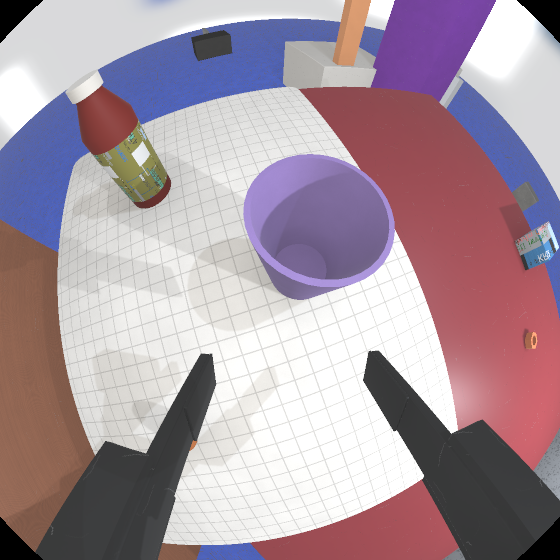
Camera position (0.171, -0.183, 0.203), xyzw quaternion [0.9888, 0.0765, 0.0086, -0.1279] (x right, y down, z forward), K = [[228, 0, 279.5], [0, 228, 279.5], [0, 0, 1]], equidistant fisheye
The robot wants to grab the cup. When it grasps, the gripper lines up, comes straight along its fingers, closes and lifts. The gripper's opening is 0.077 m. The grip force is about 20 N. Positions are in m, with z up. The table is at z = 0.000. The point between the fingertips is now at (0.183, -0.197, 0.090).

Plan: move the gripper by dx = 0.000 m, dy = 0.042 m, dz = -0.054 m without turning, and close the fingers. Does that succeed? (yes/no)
no
